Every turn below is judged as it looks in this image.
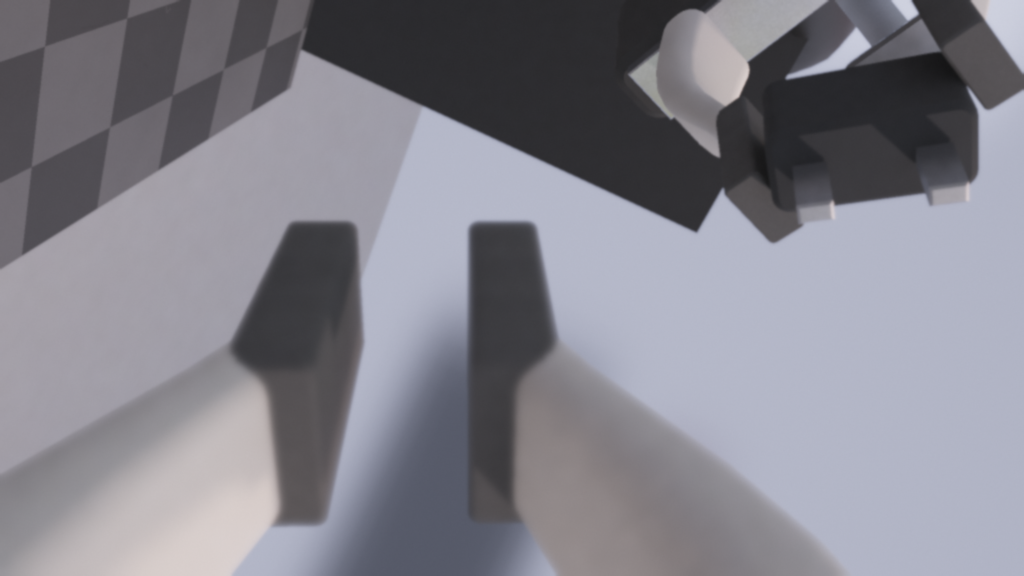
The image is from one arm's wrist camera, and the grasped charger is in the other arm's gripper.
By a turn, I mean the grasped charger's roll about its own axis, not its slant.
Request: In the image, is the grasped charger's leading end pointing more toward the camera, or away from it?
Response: Toward

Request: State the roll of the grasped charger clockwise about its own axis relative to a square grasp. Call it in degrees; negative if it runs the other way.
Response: 28

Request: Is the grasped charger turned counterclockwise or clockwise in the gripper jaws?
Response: Clockwise
